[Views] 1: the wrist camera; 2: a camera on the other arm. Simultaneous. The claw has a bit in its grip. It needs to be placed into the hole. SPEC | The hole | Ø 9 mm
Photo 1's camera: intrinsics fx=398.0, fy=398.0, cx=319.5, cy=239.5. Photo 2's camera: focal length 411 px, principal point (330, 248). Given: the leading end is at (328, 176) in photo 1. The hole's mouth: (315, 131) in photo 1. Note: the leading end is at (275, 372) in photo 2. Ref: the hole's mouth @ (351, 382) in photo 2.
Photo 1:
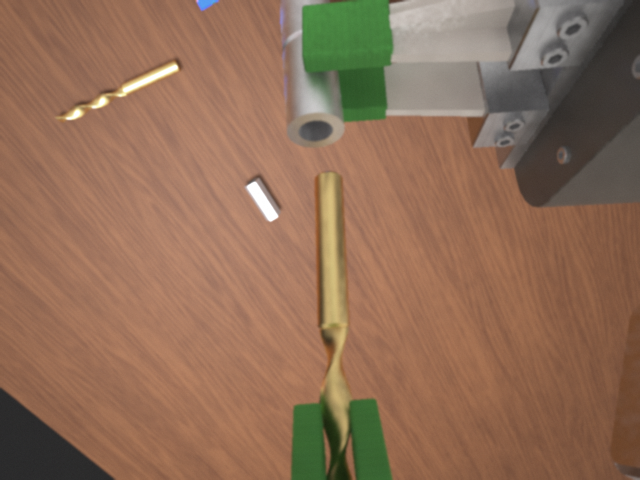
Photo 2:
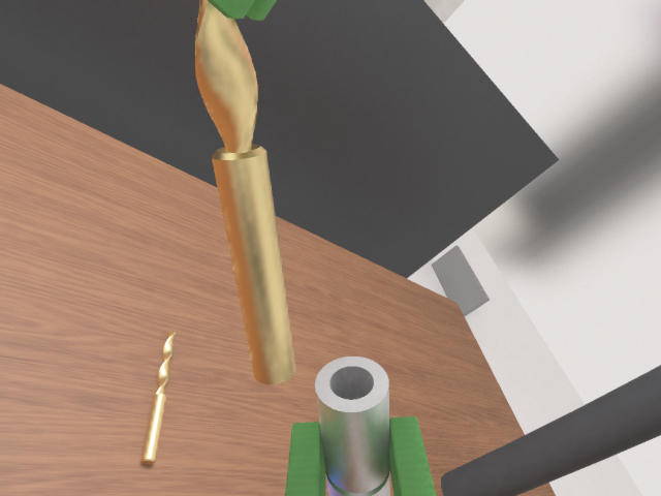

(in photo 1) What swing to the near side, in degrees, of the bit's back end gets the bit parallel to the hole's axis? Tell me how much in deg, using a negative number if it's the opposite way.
0.0
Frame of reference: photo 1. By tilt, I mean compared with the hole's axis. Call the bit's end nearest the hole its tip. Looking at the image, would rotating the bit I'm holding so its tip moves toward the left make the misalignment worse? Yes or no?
No
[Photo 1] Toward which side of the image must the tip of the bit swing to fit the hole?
Left
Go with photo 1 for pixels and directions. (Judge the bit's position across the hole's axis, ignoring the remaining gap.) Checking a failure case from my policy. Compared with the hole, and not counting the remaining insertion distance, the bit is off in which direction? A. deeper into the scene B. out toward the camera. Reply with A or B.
A
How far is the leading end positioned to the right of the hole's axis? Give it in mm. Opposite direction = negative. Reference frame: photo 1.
2
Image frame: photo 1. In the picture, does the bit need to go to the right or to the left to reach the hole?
It needs to go to the left.
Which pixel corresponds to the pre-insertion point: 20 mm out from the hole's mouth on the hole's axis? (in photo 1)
(321, 200)
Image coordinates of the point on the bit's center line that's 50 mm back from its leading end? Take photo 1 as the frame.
(334, 355)
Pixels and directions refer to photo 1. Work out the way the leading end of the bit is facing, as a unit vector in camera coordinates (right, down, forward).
[-0.02, -0.94, 0.35]
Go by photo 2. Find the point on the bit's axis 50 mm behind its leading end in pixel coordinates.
(231, 103)
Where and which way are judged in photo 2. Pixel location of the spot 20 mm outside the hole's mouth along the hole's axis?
(346, 301)
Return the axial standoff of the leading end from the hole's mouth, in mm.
6 mm
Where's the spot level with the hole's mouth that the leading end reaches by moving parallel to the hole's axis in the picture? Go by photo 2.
(279, 393)
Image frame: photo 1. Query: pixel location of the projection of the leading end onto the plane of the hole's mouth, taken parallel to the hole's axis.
(326, 160)
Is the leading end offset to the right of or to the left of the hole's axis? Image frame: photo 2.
Left
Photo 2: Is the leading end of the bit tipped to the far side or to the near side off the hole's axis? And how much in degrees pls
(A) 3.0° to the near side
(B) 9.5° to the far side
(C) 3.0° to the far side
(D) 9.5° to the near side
A
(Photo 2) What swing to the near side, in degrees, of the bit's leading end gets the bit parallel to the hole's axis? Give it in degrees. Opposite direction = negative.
-3.0
